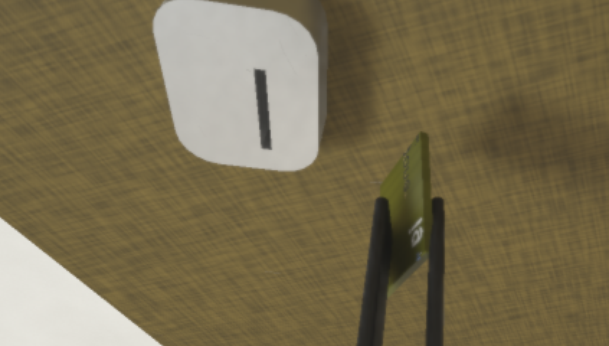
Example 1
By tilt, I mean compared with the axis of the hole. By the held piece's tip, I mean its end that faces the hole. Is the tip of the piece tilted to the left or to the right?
The tip is tilted to the left.
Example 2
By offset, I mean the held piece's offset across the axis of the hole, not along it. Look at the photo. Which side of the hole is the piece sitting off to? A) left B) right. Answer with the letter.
B
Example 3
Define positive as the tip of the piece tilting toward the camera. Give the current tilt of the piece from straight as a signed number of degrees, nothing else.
10
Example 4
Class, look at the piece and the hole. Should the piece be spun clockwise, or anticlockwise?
anticlockwise
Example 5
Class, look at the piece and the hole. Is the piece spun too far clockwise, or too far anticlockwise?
clockwise
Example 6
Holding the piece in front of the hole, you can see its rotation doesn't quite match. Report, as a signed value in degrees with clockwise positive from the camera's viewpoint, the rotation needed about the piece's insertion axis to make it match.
-19 degrees
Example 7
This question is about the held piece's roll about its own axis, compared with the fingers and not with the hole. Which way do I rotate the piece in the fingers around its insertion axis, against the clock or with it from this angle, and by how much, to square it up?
Against the clock, 29°
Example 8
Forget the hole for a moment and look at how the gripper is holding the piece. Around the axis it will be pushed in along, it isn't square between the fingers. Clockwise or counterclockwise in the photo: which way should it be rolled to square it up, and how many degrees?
counterclockwise, 29 degrees
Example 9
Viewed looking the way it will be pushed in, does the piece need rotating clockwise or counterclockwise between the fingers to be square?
counterclockwise
